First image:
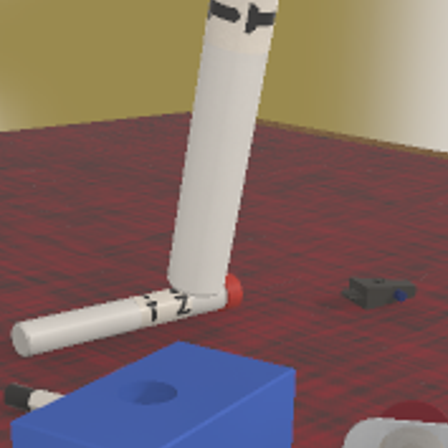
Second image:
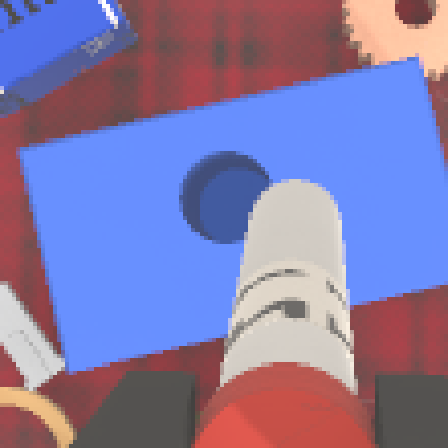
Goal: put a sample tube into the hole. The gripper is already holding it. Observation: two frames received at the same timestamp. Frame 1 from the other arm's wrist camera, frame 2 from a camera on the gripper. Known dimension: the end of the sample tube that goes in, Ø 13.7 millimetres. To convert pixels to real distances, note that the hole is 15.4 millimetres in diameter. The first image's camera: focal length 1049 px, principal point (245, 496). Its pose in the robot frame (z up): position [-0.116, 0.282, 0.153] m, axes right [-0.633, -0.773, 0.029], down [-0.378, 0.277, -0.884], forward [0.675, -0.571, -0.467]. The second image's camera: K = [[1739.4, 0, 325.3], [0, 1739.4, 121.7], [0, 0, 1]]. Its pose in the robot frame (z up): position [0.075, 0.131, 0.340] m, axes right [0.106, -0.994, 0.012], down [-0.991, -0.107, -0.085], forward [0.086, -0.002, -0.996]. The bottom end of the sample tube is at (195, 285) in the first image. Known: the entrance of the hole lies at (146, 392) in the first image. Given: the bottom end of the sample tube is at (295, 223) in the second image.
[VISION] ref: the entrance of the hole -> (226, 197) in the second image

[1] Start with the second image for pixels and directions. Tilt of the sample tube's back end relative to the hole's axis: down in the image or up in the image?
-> down

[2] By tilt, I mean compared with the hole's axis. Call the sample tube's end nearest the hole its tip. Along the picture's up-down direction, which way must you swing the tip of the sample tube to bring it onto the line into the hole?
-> Downward

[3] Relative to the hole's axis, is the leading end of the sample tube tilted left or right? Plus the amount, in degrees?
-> 0°

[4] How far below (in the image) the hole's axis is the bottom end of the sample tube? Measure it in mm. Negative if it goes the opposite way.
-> 5

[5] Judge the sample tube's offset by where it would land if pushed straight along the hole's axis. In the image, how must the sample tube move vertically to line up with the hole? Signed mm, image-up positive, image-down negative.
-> +5 mm
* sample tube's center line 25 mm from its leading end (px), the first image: (212, 185)
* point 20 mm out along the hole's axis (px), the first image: (145, 314)
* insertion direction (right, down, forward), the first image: [-0.03, 0.88, 0.47]
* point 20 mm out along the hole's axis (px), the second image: (220, 191)
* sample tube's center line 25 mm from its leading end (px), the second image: (293, 259)
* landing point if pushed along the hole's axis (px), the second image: (296, 228)
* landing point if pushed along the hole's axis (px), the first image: (194, 386)

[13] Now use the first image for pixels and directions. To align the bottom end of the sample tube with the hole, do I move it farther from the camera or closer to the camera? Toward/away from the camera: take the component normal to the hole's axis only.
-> closer

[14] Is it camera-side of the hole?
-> No.
